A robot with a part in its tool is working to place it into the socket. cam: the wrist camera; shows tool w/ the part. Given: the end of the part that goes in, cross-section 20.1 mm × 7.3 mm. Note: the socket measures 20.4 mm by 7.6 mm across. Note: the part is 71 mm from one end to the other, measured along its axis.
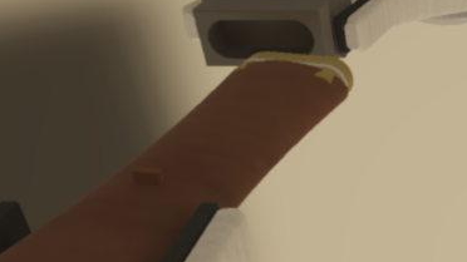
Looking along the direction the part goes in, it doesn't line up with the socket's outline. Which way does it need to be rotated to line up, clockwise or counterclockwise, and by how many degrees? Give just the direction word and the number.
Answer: counterclockwise 2

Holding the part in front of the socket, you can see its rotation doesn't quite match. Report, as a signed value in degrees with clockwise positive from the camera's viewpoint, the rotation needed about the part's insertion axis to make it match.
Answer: -2 degrees

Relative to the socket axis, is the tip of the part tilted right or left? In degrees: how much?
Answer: Right, 8°

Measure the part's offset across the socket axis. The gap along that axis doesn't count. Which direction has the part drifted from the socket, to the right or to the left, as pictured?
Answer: It has drifted to the right.

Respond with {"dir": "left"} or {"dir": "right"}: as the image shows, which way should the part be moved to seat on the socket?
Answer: {"dir": "left"}

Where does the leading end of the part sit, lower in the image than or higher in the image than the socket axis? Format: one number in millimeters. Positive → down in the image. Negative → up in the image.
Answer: +3.0

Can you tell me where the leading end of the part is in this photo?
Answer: x=302, y=72

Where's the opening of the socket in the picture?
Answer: x=261, y=39

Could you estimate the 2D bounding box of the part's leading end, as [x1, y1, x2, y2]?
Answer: [253, 51, 352, 92]

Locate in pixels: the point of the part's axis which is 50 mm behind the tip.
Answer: x=157, y=208

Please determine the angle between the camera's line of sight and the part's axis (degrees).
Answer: 31°

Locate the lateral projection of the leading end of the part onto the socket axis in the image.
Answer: x=245, y=57

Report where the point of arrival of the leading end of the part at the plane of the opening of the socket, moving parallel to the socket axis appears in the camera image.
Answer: x=314, y=54

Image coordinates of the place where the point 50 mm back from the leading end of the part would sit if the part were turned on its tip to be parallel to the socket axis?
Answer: x=212, y=209
